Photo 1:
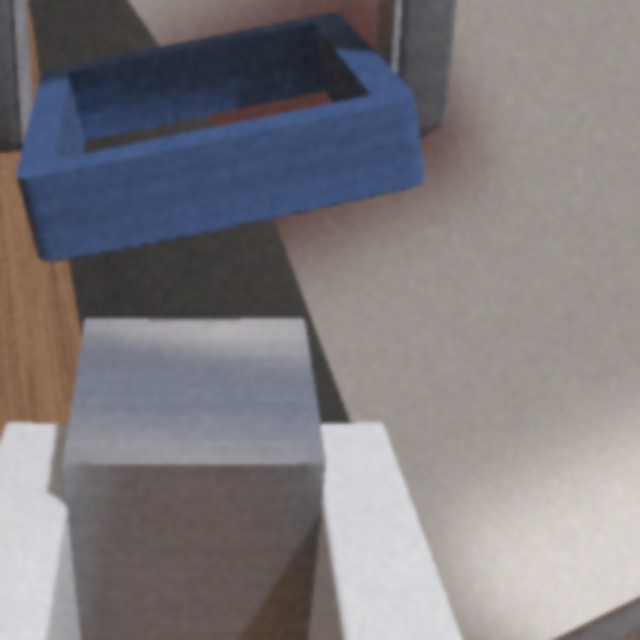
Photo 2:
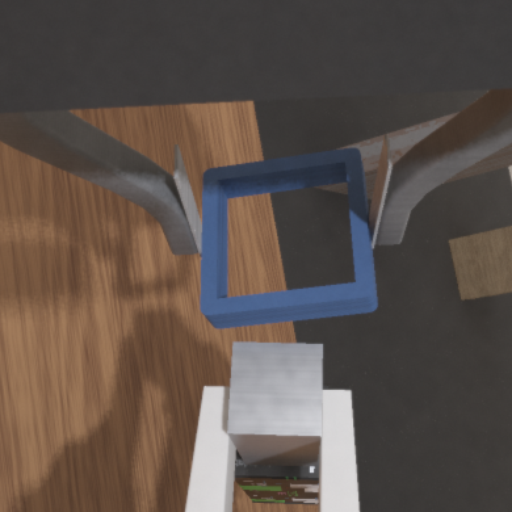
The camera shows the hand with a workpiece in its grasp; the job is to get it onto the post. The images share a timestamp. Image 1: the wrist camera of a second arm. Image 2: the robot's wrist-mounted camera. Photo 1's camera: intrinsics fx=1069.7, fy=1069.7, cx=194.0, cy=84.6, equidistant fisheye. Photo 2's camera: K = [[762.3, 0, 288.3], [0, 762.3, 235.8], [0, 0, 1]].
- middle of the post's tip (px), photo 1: (194, 385)
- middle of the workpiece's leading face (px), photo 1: (216, 158)
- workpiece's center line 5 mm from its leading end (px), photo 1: (207, 114)
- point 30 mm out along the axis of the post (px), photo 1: (194, 40)
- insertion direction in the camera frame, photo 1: [0.00, 0.93, 0.36]
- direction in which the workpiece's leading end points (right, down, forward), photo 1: [0.19, 0.94, 0.29]
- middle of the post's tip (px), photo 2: (276, 387)
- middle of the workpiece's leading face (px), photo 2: (290, 245)
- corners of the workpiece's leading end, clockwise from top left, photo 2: (213, 188), (364, 166), (378, 311), (211, 330)
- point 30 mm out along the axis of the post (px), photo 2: (270, 352)
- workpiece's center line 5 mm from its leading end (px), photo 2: (286, 235)
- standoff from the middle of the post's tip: 6.5 mm
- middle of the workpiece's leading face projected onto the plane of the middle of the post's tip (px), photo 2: (290, 256)
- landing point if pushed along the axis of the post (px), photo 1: (215, 212)
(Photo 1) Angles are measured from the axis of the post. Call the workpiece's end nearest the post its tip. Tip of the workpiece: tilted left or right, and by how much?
Right by 11°
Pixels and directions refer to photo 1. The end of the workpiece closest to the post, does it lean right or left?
It leans right.
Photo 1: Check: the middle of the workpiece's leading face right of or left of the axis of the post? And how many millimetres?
1.9 mm right
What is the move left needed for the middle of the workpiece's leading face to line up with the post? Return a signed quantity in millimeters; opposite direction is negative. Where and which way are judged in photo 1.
1.9
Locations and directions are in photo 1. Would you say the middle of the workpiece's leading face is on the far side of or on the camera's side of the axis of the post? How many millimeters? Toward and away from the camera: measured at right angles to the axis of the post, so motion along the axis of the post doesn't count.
30.5 mm to the far side
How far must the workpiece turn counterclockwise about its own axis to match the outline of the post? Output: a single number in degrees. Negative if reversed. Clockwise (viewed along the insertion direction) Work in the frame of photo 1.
-5
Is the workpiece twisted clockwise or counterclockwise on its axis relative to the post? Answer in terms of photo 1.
counterclockwise
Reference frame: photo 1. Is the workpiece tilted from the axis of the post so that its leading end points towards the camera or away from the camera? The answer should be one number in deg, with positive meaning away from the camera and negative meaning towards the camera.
-4
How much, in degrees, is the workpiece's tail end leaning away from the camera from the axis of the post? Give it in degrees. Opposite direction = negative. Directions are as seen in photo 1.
4
